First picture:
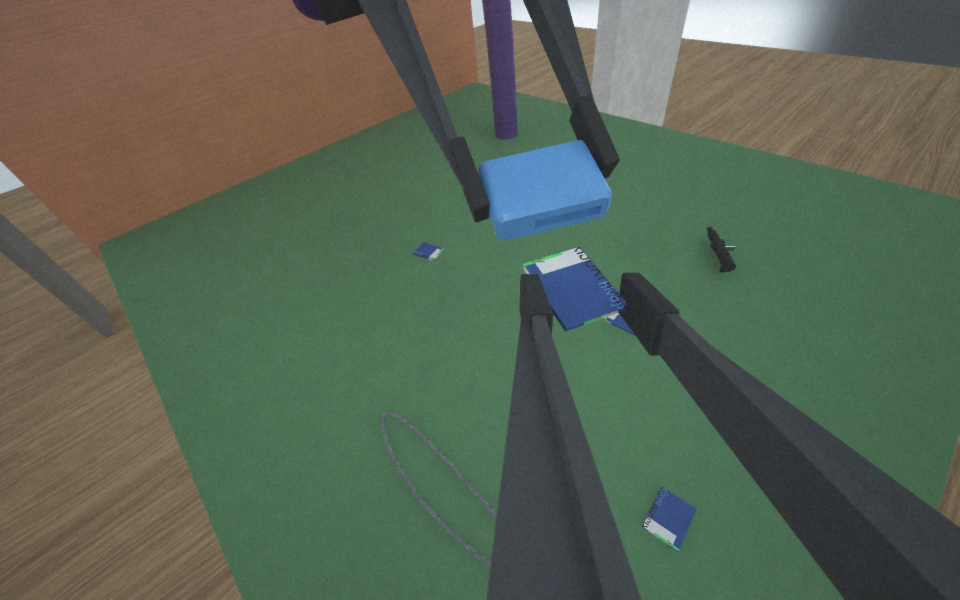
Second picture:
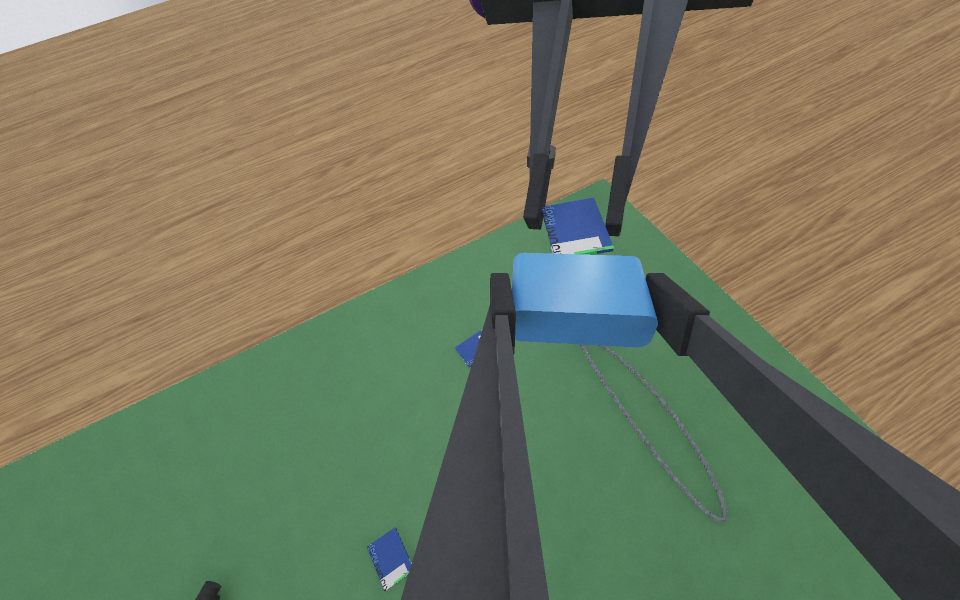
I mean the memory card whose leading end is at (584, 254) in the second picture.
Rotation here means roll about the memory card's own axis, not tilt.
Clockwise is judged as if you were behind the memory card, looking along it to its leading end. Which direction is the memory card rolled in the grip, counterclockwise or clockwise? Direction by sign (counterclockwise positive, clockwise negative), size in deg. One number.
0

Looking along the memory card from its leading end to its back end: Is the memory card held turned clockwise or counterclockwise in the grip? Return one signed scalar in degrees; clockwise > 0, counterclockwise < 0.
0

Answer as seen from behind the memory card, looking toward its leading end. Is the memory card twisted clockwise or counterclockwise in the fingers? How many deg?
0°
